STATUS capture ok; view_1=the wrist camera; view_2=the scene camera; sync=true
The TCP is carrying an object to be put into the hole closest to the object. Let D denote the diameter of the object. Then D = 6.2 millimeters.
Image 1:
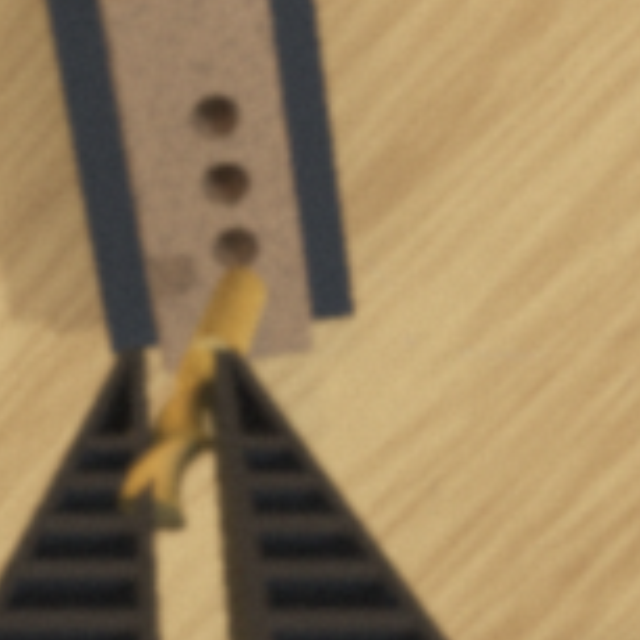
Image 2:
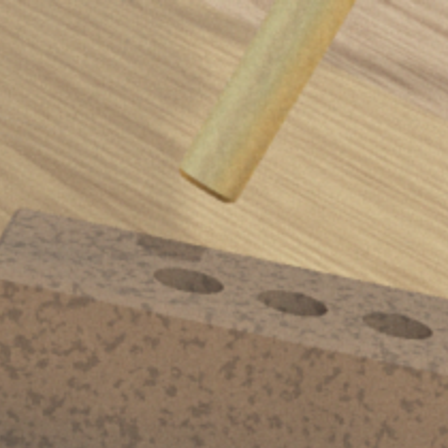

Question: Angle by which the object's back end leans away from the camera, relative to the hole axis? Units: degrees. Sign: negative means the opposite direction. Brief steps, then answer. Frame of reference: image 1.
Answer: Leading end at (241, 290)
50 mm back along its center line: (174, 460)
If it were straight, that would be at (310, 618)
The difference has a component of 148.7 px towards the camera
At about 8.77 px/mm, that's 148.7 / 8.77 = 17.0 mm
Its back end leans asin(17.0 / 50) = 20° that way, so its leading end points away from the camera
Final answer: -20
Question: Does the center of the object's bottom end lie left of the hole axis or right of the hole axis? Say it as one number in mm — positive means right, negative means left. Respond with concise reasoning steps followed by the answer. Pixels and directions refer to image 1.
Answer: Leading end at (241, 290), hole at (235, 248)
Gap along the axis ≈ 8.5 mm
Pushed straight in, it lands at (233, 251)
Its miss has a component of 2.8 px left
Scale that way ≈ 7.6 px/mm
Offset = 2.8 / 7.6 = 0.4 mm
Final answer: -0.4
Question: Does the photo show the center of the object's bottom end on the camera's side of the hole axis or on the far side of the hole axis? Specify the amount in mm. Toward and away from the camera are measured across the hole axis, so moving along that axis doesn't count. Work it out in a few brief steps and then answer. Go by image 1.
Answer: Image 1: leading end at (241, 290), hole at (235, 248)
Image 2: leading end at (204, 189), hole at (188, 280)
Let g be the gap along the axis, d the offset away from image 1's camera, and s the offset to the right in image 1
s ≈ -0.4 mm
In image 1 it looks 5.0 mm out along the axis: 0.57 g + 0.82 d = 5.0
In image 2 it looks 8.2 mm out along the axis: 0.95 g - 0.31 s = 8.2
Solving: g = 8.5 mm, d = 0.2 mm
Final answer: far side, 0.2 mm
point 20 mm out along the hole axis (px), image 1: (256, 346)
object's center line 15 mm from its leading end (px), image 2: (291, 41)
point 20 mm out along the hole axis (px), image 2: (231, 64)
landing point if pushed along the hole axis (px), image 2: (186, 279)
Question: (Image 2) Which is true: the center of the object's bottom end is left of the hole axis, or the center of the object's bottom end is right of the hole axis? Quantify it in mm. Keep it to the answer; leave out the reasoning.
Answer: left, 0.3 mm
